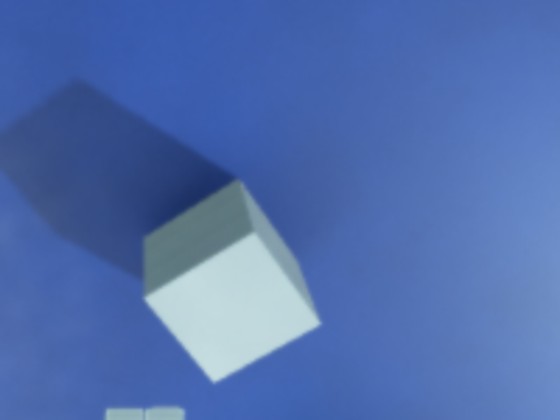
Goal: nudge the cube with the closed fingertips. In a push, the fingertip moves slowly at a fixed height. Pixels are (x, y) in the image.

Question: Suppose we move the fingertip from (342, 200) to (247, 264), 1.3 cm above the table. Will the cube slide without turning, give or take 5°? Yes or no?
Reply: Yes
